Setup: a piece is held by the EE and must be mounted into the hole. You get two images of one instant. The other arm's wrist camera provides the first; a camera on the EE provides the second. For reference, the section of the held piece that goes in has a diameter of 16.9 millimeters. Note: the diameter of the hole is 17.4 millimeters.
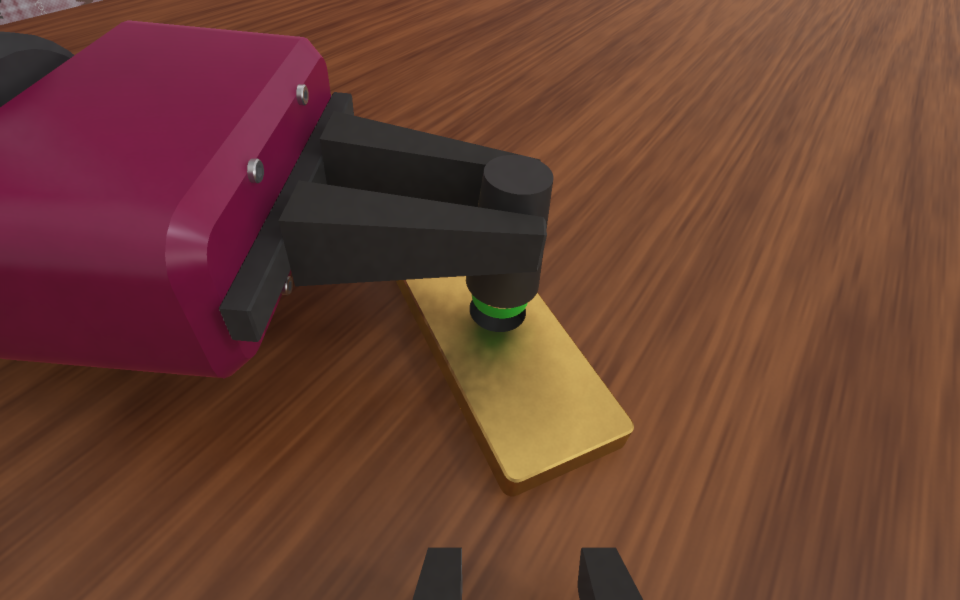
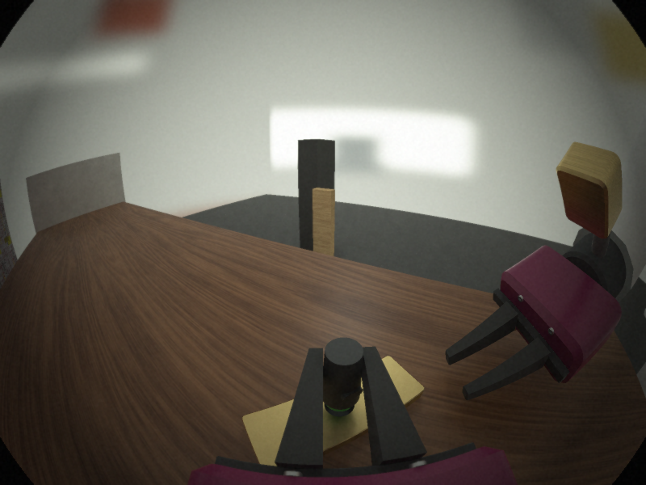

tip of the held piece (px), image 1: [499, 297]
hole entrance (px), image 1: [497, 309]
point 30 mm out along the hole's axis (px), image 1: [509, 233]
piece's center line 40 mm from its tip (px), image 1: [517, 184]
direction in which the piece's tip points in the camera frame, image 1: [-0.07, 0.69, 0.72]
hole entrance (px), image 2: [339, 403]
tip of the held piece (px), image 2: [339, 399]
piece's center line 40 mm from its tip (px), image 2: [343, 355]
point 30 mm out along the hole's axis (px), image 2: [342, 374]
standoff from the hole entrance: 5 mm
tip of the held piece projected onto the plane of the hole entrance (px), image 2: [339, 403]
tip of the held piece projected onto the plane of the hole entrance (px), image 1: [498, 309]

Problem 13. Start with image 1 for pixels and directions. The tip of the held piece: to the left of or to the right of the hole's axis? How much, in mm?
0 mm

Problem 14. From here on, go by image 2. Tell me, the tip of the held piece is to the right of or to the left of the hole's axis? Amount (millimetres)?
0 mm
